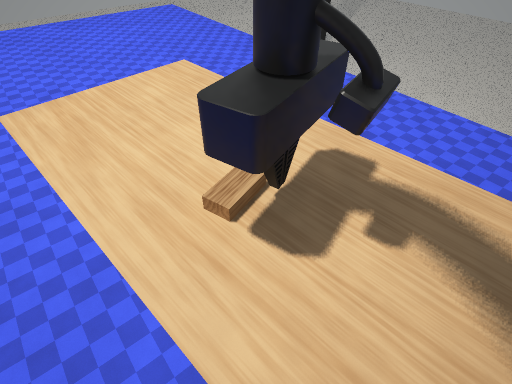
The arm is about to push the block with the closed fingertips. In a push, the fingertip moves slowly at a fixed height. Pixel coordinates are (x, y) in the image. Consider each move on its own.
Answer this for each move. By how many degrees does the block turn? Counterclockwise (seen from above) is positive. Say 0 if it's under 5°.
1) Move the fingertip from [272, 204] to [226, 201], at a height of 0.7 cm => -26
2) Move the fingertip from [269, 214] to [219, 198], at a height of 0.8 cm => -36
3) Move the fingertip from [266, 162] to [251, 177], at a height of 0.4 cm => 0
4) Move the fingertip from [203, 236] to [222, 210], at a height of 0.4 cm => 0
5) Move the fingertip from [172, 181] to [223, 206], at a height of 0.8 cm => 32
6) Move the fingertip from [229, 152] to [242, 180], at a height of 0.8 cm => -19
